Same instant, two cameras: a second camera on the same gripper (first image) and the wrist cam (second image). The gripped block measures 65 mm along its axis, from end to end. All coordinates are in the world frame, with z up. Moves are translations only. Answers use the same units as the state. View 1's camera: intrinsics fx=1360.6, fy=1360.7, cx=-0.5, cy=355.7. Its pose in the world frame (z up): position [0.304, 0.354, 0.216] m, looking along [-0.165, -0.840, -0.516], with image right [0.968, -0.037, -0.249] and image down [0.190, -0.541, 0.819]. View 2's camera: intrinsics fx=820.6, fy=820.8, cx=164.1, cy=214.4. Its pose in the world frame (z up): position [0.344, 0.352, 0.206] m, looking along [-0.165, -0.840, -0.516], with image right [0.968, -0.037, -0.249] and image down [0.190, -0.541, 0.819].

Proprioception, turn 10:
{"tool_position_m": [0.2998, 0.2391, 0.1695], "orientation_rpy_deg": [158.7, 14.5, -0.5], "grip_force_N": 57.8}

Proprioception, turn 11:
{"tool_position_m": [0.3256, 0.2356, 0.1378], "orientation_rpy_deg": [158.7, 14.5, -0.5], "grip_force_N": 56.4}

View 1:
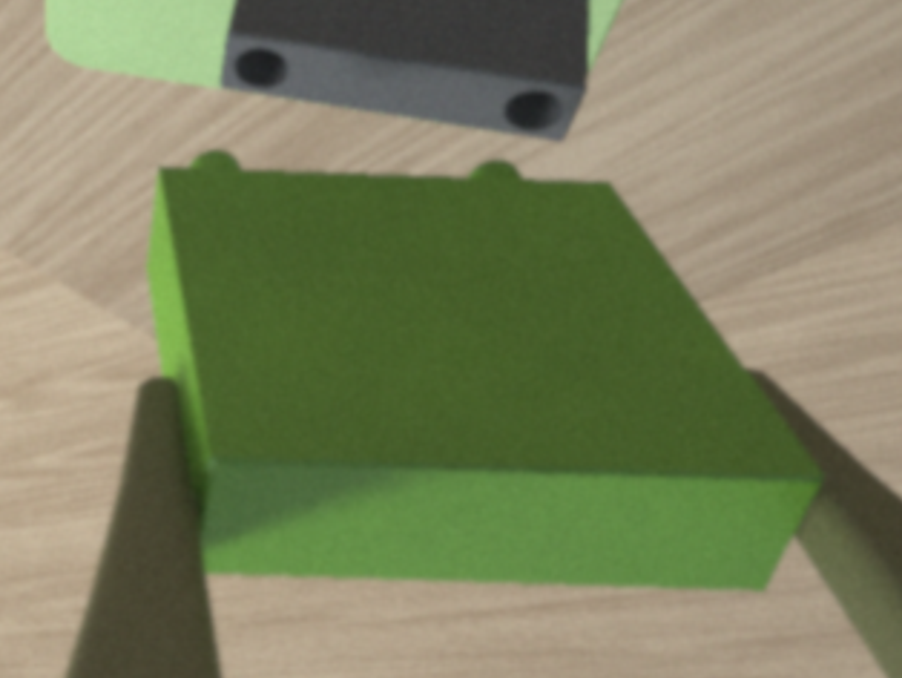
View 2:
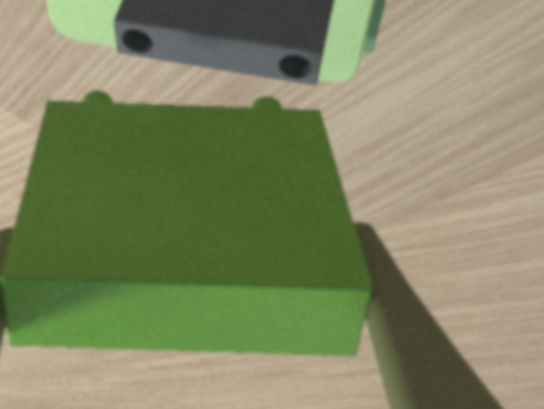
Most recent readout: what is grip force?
56.4 N

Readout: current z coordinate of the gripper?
0.1378

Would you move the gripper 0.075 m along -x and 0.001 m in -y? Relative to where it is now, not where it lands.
[-0.0750, -0.0010, 0.0000]

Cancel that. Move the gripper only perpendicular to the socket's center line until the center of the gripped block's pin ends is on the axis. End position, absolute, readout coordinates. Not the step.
[0.3293, 0.2364, 0.1378]

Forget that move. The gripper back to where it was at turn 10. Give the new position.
[0.2998, 0.2391, 0.1695]
